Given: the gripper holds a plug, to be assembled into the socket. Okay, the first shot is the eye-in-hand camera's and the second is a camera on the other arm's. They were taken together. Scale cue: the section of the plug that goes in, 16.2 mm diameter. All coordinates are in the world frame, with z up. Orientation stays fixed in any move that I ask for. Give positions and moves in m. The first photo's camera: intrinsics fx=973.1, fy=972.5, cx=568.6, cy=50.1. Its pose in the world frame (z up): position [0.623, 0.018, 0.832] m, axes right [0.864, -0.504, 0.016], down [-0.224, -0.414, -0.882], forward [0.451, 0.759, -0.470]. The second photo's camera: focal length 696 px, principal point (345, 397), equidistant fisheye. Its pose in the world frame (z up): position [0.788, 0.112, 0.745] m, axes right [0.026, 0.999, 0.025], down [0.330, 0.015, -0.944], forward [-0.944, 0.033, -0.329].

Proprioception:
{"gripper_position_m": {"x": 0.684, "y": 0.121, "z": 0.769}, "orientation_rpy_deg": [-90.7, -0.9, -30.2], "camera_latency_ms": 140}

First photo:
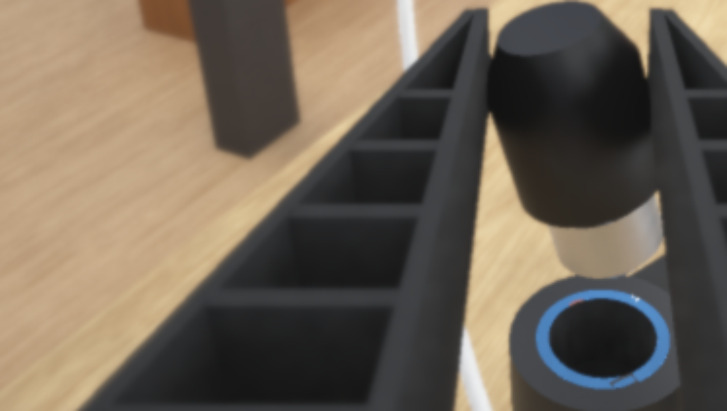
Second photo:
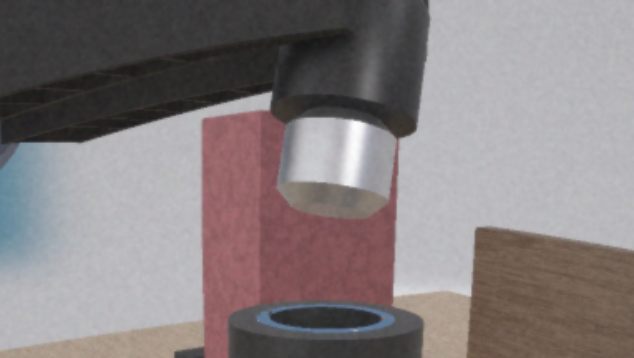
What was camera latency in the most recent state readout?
140 ms

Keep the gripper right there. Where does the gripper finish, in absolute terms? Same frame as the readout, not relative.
{"x": 0.684, "y": 0.121, "z": 0.769}
